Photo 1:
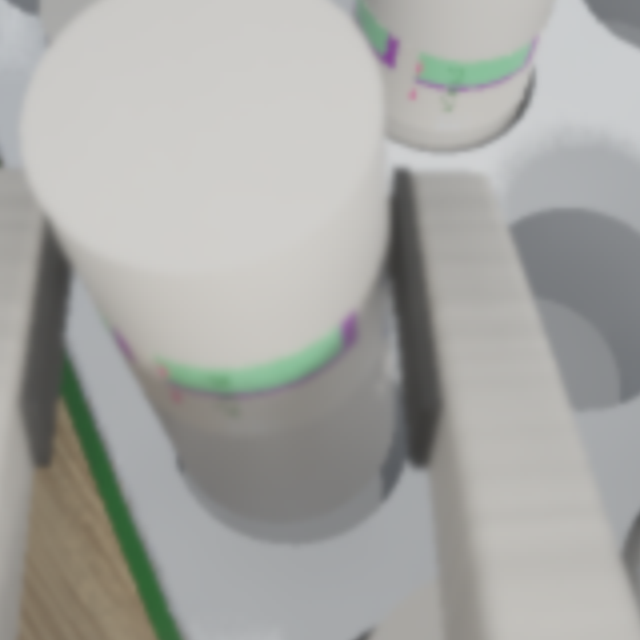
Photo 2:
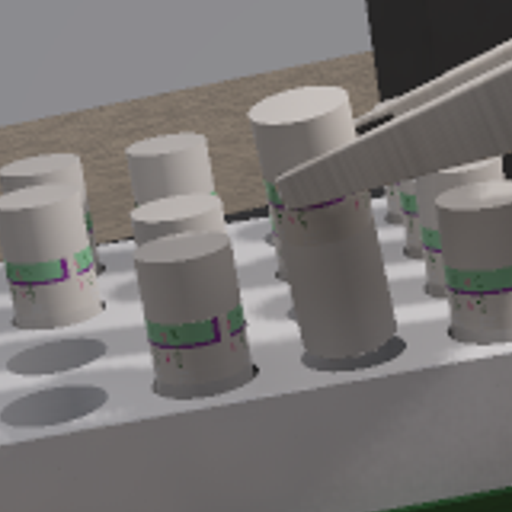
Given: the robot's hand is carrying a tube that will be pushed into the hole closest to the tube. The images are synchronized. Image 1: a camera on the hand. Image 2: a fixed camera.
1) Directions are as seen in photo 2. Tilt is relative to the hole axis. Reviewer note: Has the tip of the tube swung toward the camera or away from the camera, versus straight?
The tip has swung 6° away from the camera.
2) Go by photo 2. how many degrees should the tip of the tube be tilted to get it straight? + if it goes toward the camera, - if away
+6°
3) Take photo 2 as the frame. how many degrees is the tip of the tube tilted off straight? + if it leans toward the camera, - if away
-6°
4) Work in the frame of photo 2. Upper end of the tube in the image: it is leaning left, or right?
left
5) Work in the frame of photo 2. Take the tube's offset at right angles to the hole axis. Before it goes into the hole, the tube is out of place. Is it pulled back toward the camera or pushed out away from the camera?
Pulled back
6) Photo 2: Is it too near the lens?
Yes
